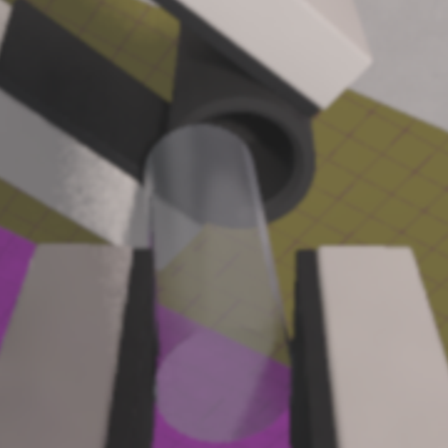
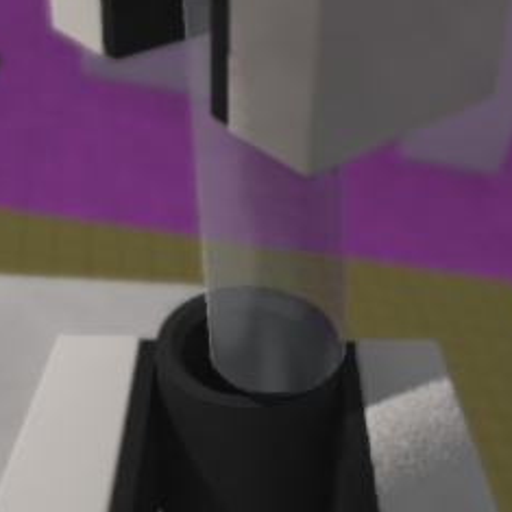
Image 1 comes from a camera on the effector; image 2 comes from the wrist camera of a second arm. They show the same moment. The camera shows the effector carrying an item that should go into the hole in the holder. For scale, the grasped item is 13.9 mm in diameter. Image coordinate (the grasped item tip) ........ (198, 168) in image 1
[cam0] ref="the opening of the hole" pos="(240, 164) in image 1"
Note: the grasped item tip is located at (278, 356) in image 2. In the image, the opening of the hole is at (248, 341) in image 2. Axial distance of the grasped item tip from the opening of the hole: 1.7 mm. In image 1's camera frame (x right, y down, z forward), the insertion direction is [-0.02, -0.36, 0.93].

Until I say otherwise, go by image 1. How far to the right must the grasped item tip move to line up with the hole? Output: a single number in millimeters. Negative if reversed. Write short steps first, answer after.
Tip at (198, 168), hole at (240, 164)
Gap along the axis ≈ 1.7 mm
Pushed straight in, it lands at (199, 161)
Its miss has a component of 41.5 px to the left
Scale that way ≈ 7.72 px/mm
Offset = 41.5 / 7.72 = 5.4 mm
=> 5.4
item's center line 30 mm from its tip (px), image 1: (218, 322)
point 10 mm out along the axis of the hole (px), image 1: (240, 208)
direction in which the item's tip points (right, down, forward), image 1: [-0.12, -0.35, 0.93]
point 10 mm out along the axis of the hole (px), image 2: (249, 264)
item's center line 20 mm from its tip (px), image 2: (269, 182)
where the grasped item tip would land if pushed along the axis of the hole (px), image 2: (277, 370)
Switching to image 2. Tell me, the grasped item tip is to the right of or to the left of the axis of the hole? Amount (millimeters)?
right, 3.2 mm
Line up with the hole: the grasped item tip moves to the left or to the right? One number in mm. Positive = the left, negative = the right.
3.2
